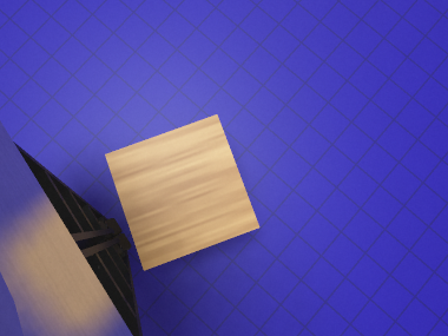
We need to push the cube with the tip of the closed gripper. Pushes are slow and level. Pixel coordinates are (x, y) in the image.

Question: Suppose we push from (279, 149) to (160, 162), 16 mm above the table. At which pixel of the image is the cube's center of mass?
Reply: (183, 191)

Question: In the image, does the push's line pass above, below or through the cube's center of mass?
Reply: Above it

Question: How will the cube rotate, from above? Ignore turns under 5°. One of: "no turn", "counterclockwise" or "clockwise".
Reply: counterclockwise
